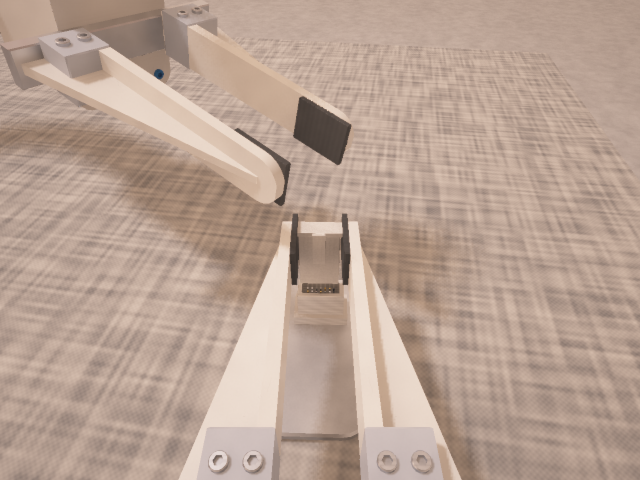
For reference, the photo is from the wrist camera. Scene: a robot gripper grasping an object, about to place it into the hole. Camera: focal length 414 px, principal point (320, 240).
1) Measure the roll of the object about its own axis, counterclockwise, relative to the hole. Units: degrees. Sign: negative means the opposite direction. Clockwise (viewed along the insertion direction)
0

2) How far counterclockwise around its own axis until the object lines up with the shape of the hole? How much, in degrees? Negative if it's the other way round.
0
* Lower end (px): (319, 278)
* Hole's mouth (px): (320, 287)
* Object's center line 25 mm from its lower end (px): (319, 236)
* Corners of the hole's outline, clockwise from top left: (302, 281), (339, 282), (339, 293), (301, 292)
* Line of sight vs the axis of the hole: 41°
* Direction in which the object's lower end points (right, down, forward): [0.00, 0.74, 0.67]
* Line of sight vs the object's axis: 43°
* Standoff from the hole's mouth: 5.6 mm
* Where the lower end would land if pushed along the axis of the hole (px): (319, 286)
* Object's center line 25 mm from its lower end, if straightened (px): (319, 236)
